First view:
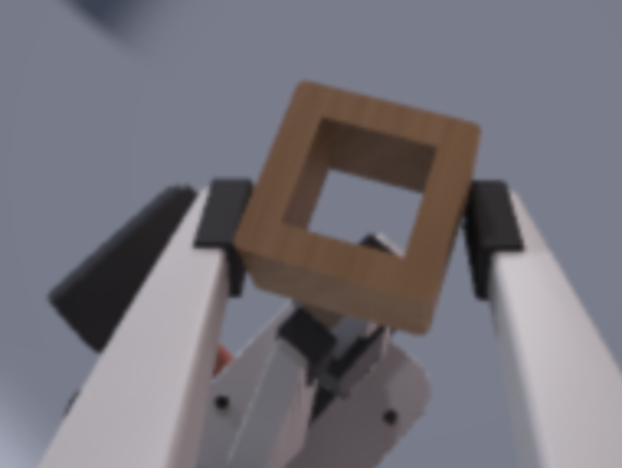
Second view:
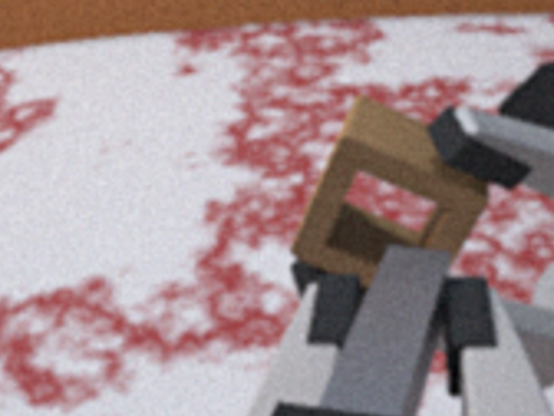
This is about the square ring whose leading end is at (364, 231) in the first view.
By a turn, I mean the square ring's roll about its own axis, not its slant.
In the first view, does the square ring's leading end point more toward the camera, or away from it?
Away
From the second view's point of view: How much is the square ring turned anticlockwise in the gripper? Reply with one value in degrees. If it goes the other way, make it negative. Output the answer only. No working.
17
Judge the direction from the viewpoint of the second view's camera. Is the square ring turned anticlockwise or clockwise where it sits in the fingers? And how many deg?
17 deg anticlockwise
